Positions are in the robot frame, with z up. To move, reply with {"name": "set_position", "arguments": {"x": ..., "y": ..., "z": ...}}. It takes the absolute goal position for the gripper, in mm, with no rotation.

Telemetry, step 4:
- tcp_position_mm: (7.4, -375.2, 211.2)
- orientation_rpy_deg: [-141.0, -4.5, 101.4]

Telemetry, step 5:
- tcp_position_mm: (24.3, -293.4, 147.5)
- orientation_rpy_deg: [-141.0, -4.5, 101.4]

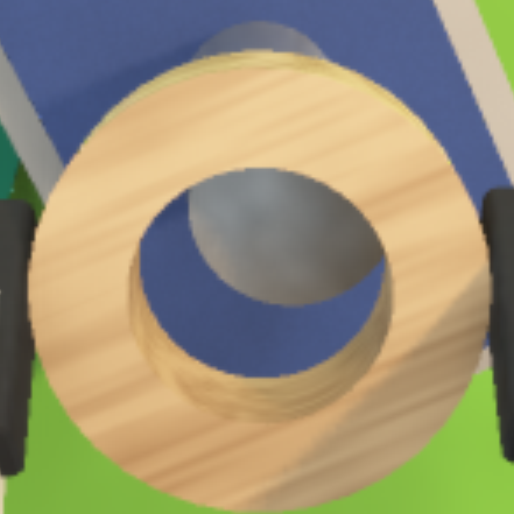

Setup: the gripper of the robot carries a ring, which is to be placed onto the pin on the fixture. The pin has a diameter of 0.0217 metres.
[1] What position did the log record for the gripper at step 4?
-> (7.4, -375.2, 211.2)

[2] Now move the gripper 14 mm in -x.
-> {"name": "set_position", "arguments": {"x": 10.3, "y": -293.4, "z": 147.5}}
